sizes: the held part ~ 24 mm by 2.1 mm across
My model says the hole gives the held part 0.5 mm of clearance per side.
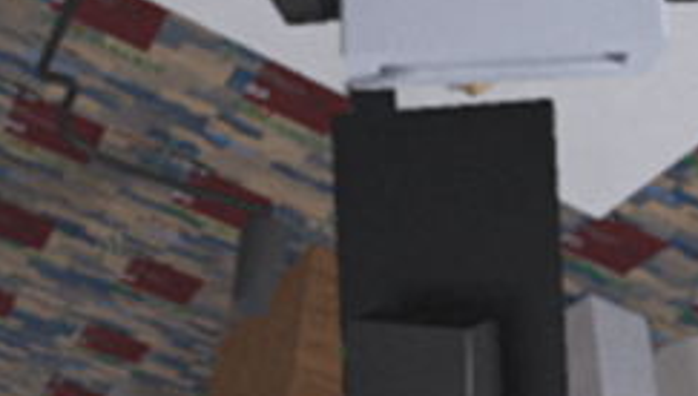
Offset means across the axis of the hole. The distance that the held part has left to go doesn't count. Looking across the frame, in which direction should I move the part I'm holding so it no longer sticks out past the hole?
To the right.
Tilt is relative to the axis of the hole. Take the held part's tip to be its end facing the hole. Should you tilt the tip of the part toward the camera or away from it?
away
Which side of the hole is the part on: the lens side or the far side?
the lens side
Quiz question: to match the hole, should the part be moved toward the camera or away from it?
Away from it
